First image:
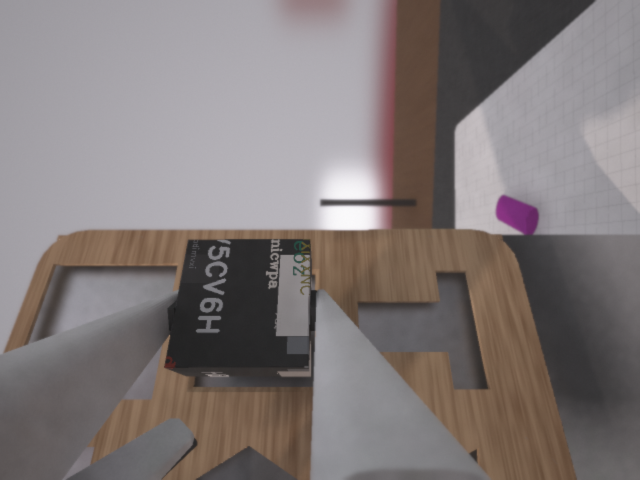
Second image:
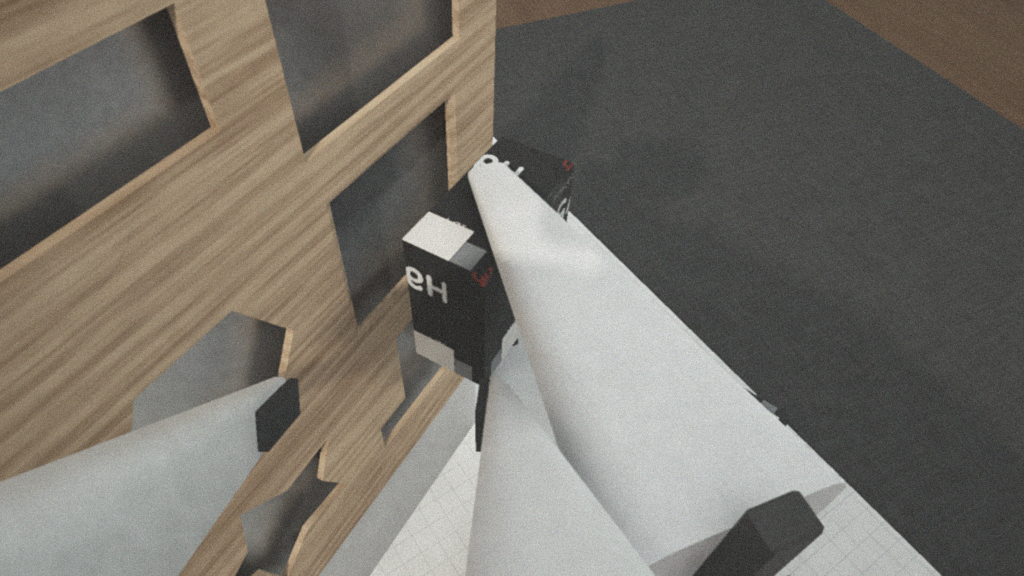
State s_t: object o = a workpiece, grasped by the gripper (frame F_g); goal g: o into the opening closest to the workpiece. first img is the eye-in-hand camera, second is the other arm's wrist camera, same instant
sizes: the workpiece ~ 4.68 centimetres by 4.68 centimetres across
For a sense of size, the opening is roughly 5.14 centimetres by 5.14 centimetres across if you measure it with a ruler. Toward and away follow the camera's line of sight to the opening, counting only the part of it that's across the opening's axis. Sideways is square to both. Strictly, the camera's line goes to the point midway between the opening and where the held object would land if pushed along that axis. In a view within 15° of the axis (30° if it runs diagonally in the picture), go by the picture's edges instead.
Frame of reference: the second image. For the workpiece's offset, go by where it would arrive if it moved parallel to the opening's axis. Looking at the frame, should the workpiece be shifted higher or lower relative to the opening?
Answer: Higher
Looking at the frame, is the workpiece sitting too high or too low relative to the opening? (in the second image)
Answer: Too low
